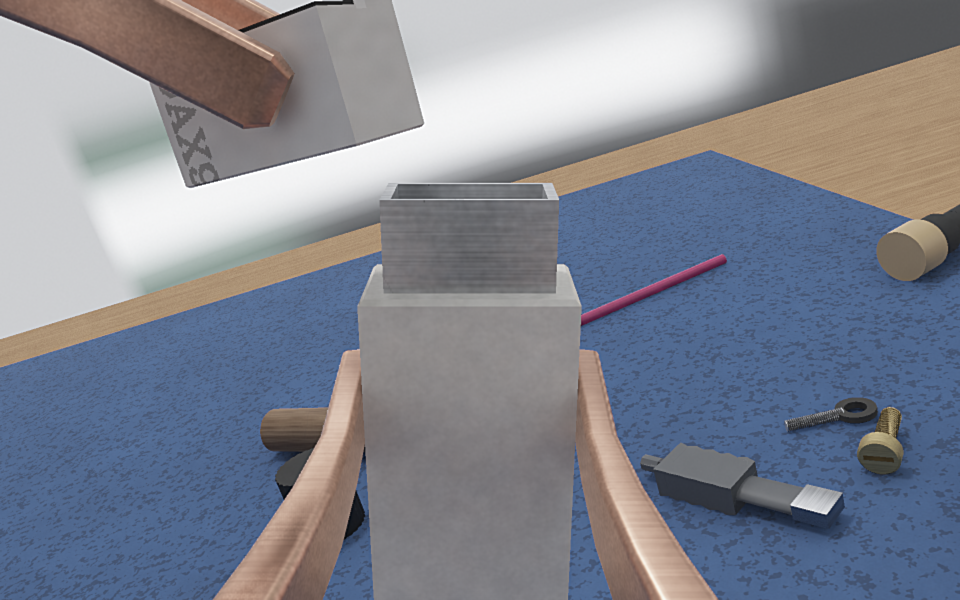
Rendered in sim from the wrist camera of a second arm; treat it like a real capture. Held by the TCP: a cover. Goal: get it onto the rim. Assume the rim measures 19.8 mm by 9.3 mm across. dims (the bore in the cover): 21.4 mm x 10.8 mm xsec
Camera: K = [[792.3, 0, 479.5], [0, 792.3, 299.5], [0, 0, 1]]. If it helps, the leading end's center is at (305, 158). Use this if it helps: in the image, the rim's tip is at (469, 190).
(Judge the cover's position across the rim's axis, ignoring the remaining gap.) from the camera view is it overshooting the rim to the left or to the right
to the left

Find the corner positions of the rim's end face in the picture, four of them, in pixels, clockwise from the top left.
(388, 182), (552, 182), (559, 199), (379, 199)

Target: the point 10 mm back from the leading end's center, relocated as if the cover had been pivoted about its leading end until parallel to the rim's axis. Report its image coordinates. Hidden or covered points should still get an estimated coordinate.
(298, 63)

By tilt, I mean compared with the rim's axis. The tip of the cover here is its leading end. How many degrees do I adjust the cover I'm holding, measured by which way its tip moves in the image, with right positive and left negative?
-14°

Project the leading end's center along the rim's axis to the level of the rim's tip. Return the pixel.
(308, 196)

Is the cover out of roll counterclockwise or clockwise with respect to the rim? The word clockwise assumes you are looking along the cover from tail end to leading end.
clockwise

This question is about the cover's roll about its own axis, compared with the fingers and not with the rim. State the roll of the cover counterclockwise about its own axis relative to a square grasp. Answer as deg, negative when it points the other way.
-25

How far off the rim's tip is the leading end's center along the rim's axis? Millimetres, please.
4.3 mm

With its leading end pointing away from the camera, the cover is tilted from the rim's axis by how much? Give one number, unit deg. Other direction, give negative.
-7

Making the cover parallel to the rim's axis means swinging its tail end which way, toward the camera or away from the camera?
toward

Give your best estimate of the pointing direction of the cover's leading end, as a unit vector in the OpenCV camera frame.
[0.25, 0.94, 0.24]

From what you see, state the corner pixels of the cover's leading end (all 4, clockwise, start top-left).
(186, 189), (266, 166), (425, 126), (357, 146)

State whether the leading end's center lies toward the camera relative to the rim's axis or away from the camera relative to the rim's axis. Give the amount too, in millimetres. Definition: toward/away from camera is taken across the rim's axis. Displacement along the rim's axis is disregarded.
toward, 0.7 mm
